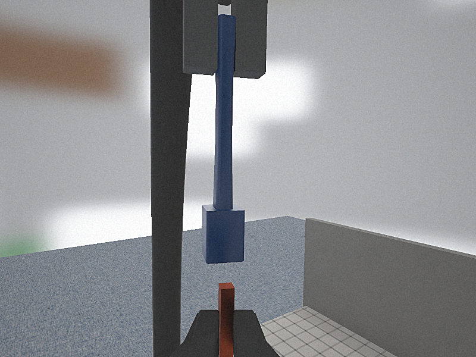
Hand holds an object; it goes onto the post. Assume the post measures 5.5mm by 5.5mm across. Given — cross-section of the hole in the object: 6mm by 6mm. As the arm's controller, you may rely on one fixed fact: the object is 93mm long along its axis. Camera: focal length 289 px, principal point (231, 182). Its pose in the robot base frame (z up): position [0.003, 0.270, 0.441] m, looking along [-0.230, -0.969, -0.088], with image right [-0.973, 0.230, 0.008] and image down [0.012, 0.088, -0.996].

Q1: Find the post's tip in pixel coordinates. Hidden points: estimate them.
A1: (226, 285)
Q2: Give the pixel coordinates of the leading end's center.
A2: (221, 256)
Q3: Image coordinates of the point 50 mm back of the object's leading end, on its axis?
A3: (223, 134)
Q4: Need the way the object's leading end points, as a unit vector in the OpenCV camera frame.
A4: [-0.02, 1.00, 0.09]
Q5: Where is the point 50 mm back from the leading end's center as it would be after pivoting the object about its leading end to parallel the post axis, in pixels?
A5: (223, 134)
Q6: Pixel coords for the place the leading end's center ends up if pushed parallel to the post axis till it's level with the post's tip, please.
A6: (221, 282)
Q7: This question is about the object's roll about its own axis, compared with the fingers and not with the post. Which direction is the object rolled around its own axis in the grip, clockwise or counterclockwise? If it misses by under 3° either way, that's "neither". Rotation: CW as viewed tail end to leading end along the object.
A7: neither
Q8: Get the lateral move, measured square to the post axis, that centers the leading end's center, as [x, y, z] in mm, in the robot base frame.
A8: [-1.4, 3.5, 0.0]
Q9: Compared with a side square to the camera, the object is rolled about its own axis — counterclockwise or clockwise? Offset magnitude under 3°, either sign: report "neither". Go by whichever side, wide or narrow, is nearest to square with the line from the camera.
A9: counterclockwise
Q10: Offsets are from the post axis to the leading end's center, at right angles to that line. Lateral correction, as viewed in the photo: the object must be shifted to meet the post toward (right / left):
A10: Right
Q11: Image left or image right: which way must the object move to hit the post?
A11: Image right
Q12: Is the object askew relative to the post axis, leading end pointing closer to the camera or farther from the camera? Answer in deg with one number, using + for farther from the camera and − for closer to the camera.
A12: 0
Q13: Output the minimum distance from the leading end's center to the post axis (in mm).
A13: 3.8 mm
